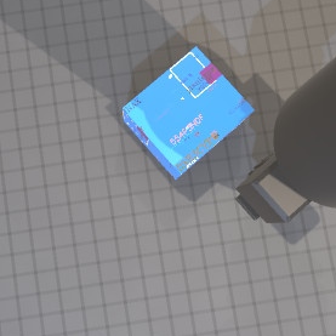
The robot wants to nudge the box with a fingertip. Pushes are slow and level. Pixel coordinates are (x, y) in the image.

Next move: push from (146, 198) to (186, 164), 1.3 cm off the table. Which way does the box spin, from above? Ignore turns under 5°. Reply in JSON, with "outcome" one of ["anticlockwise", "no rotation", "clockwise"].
{"outcome": "anticlockwise"}
